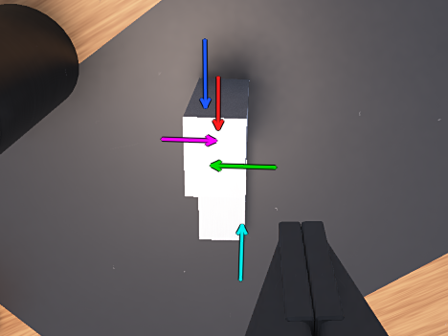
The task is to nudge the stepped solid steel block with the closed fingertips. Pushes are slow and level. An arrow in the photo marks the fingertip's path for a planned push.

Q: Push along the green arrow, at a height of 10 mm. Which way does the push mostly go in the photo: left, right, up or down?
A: left

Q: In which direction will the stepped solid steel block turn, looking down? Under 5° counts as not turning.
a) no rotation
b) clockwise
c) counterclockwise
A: b
